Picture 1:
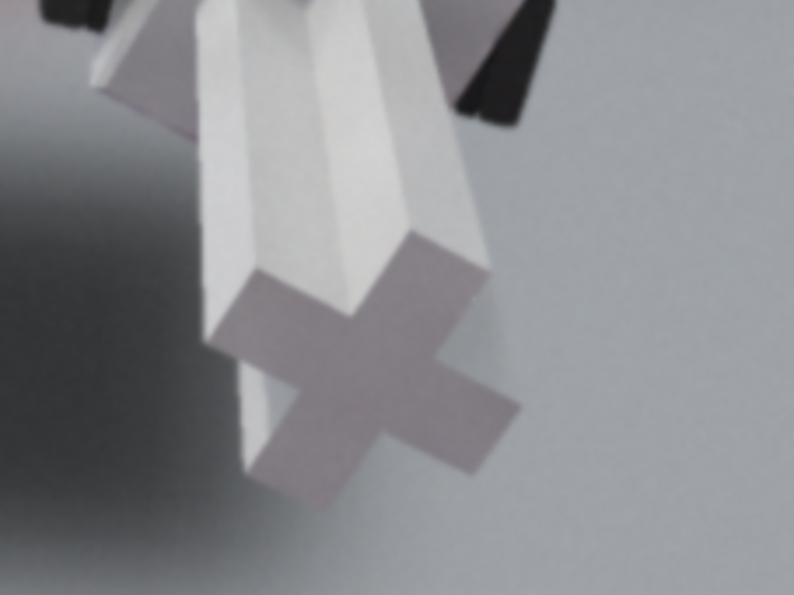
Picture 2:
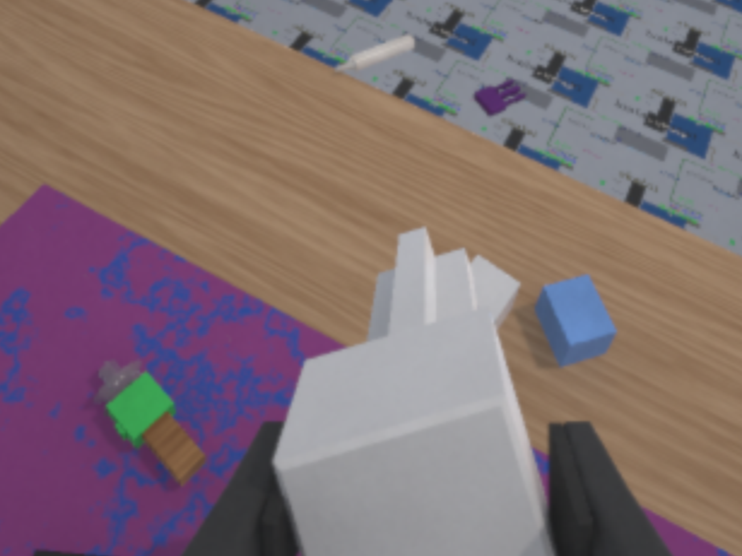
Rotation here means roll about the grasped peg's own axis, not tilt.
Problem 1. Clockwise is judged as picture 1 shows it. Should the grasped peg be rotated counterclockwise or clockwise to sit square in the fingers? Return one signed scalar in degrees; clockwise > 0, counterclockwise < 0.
-17
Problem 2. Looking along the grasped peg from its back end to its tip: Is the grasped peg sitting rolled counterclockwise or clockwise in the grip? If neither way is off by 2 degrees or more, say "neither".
Counterclockwise
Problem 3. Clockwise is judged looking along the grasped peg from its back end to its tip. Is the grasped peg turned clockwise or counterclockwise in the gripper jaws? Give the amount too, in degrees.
Counterclockwise, 17 degrees
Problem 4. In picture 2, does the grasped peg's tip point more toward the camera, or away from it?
Away
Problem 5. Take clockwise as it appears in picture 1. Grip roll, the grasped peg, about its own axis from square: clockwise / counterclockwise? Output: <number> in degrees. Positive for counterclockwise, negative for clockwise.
-17
